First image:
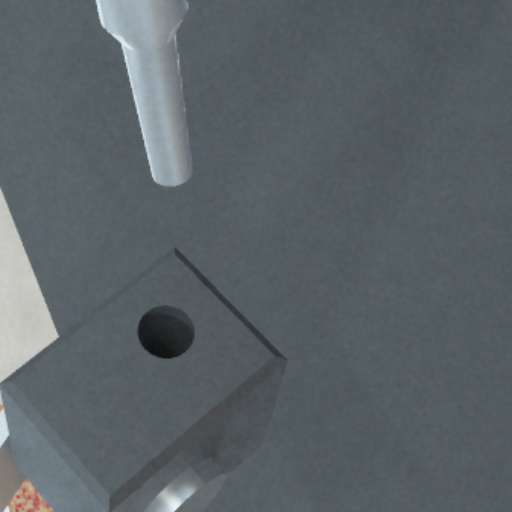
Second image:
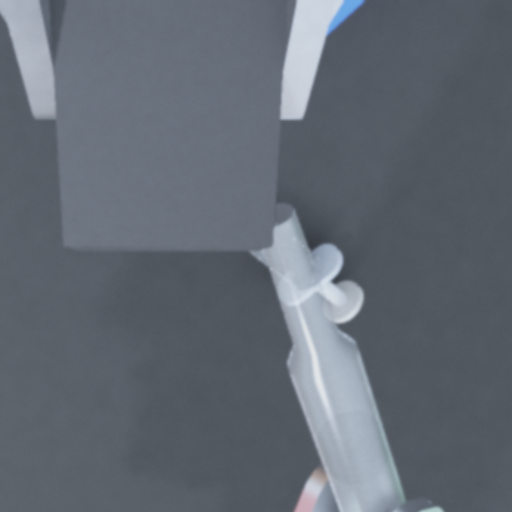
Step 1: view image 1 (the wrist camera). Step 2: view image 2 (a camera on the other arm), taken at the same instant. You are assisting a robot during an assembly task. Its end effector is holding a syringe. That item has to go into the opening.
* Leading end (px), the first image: [172, 172]
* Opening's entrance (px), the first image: [166, 331]
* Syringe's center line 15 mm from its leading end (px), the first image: [154, 71]
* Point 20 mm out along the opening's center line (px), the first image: [172, 252]
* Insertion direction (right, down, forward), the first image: [0.01, 0.56, 0.83]
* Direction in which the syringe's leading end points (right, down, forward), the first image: [0.17, 0.77, 0.62]
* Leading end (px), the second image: [274, 215]
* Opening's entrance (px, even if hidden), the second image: [184, 165]
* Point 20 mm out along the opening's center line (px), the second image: [183, 322]
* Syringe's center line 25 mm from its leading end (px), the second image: [326, 368]
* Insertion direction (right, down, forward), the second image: [0.00, -0.79, -0.61]
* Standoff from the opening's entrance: 11.6 mm
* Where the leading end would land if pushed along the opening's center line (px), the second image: [279, 124]
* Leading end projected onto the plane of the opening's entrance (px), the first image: [168, 220]

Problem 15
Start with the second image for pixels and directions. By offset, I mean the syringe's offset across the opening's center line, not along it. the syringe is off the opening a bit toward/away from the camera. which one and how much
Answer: away, 10.7 mm

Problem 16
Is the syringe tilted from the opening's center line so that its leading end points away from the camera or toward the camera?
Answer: Toward

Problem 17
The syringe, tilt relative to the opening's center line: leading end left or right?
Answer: Left

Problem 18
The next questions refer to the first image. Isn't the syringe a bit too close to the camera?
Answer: No

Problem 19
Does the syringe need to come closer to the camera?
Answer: Yes.
